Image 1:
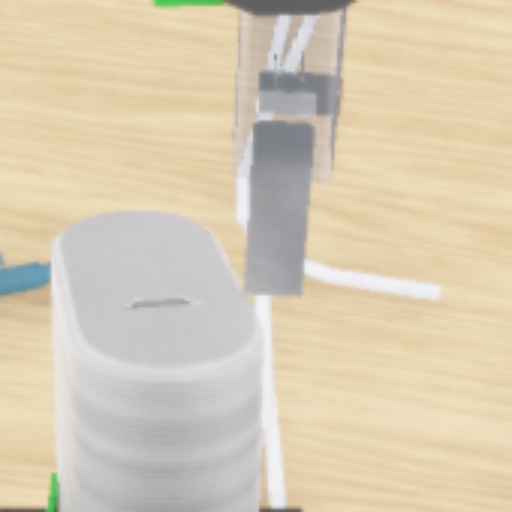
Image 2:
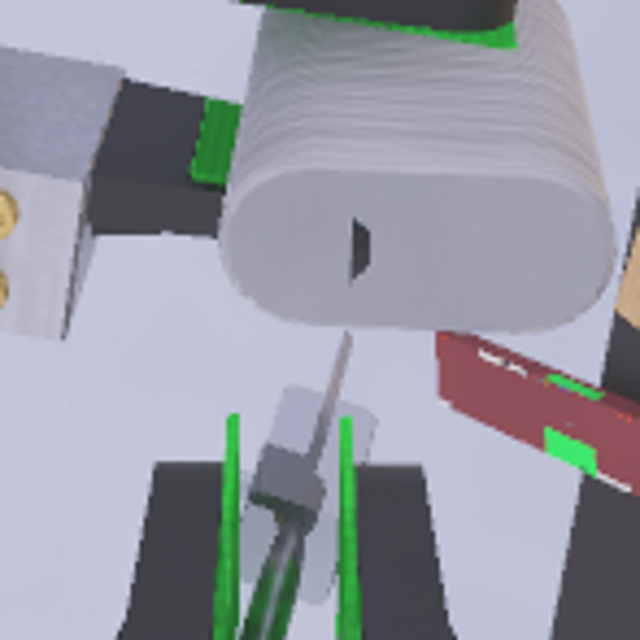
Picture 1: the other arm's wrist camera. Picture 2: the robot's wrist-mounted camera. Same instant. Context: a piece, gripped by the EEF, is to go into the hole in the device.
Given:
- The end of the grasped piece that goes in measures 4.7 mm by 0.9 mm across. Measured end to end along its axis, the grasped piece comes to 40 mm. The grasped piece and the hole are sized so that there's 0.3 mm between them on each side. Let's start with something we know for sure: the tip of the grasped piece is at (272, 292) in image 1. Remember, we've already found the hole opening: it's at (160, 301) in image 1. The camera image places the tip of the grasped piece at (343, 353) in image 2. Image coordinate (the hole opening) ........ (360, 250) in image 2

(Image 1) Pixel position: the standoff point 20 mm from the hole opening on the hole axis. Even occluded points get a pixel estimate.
(161, 65)
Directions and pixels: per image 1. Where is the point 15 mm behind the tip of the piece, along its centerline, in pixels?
(284, 126)
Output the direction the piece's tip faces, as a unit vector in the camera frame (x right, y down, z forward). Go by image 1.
[-0.02, 0.90, 0.44]
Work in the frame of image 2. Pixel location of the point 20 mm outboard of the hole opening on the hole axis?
(353, 388)
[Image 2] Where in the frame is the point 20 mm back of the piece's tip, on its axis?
(302, 499)
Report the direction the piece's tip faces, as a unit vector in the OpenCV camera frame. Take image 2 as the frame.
[0.17, -0.33, 0.93]
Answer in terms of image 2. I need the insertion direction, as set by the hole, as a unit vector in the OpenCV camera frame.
[0.06, -0.34, 0.94]
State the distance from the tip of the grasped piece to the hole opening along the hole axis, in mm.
1
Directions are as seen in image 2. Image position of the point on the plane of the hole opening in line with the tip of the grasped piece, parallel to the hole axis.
(343, 348)
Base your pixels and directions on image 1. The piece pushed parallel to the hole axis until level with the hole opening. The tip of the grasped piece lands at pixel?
(272, 299)
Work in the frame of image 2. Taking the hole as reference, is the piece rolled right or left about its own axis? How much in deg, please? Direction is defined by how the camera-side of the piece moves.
15 degrees right
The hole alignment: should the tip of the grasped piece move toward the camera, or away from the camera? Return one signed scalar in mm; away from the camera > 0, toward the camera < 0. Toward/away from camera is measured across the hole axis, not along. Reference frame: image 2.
-9
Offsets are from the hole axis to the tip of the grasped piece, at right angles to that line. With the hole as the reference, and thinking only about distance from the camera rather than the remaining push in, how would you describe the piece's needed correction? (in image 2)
Closer to the camera
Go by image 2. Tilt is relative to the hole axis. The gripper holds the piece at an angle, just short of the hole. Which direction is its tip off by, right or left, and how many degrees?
Right, 7 degrees
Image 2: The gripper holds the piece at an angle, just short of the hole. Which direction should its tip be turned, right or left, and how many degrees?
Left, 7 degrees
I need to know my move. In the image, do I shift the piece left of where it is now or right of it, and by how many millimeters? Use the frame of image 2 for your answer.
Right of it, 1 mm
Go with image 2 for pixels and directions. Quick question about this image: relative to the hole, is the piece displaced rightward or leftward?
It's displaced leftward.
